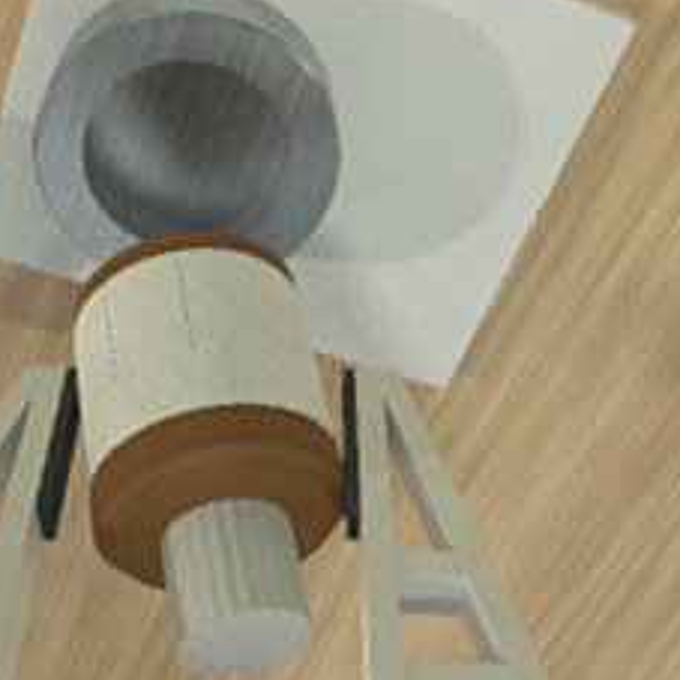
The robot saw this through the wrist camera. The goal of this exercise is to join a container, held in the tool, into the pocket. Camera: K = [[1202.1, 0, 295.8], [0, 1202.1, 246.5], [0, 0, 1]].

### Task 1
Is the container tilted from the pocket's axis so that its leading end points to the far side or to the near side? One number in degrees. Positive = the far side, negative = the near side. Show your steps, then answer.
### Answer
If it were straight, the container would be seen about 32° from end-on
It's seen about 48° from end-on
Its rear end leans 48 - 32 = 16° to the far side, so its leading end points to the near side
So: -16
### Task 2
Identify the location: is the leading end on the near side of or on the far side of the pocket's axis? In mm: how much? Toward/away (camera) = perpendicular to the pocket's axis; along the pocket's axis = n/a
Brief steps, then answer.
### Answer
Leading end at [184, 298], pocket at [188, 160]
Gap along the axis ≈ 25.0 mm
Pushed straight in, it lands at [192, 204]
Its miss has a component of 44.1 px to the far side
Scale that way ≈ 6.46 px/mm
Offset = 44.1 / 6.46 = 6.8 mm
So: Far side, 6.8 mm
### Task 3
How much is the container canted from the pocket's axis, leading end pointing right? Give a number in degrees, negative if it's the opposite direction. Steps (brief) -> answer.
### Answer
Leading end at [184, 298]
30 mm back along its center line: [221, 508]
If it were straight, that would be at [169, 456]
The difference has a component of 58.1 px right
At about 9.75 px/mm, that's 58.1 / 9.75 = 6.0 mm
Its rear end leans asin(6.0 / 30) = 12° that way, so its leading end points left
So: -12
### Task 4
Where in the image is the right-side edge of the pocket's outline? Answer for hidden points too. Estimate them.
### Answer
[292, 171]
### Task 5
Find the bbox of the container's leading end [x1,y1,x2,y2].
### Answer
[89, 231, 276, 359]
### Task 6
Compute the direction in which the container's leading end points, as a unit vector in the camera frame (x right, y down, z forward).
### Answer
[-0.19, -0.71, 0.68]
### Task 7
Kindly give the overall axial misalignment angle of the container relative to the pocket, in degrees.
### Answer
19 degrees
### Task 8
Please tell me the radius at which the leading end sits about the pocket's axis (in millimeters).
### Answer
6.9 mm
